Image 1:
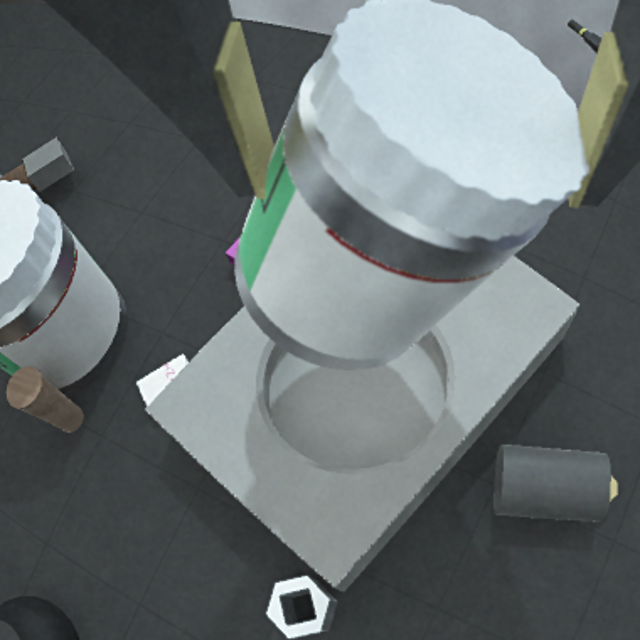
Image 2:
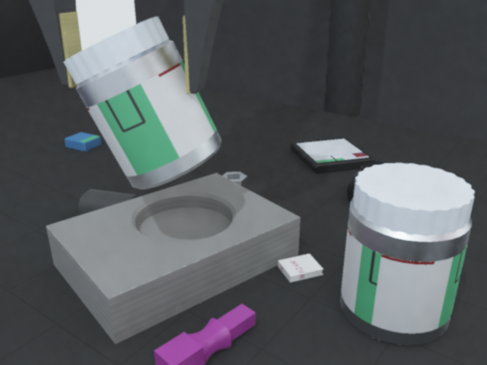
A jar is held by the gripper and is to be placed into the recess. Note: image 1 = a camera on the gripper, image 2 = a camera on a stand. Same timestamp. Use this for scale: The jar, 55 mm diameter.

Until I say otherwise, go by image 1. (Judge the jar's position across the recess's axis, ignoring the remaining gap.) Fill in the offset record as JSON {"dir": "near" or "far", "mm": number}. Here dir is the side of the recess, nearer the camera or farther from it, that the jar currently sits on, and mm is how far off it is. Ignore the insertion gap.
{"dir": "far", "mm": 13.0}
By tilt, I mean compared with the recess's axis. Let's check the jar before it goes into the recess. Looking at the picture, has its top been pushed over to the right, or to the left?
Right
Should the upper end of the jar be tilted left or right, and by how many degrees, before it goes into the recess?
Left, 24 degrees
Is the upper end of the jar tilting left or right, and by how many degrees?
Right, 24 degrees
